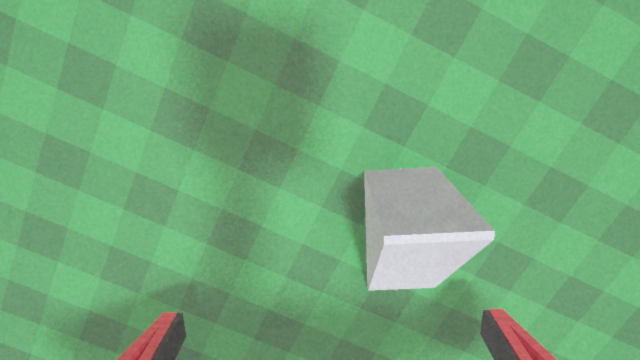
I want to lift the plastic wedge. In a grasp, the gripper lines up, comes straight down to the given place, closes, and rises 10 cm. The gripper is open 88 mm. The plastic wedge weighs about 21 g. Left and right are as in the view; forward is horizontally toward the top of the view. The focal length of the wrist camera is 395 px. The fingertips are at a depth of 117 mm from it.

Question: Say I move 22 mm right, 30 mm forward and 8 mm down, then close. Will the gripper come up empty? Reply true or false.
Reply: false
